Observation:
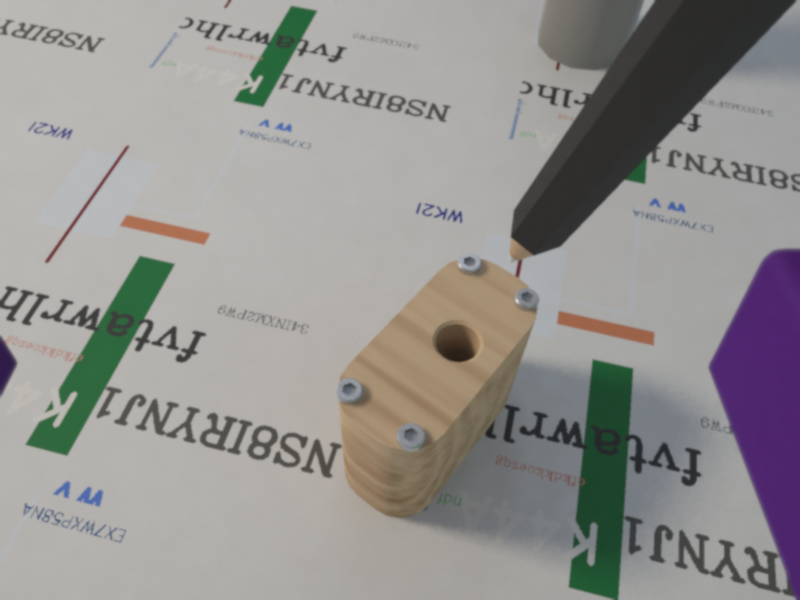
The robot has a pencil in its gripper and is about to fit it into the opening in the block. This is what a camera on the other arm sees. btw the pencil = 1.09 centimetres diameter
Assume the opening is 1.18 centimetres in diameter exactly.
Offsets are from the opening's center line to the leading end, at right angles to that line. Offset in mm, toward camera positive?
3.3 mm
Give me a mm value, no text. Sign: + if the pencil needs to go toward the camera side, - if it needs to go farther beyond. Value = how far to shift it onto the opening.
-3.3
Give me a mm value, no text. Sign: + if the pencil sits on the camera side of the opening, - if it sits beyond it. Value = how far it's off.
3.3
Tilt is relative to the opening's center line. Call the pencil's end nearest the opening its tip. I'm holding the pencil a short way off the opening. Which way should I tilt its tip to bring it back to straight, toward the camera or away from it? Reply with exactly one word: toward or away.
toward
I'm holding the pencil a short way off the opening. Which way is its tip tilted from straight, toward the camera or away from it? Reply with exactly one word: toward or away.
away
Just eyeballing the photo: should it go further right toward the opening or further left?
It should go further left.
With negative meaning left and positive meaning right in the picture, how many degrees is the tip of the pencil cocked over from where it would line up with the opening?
-9°
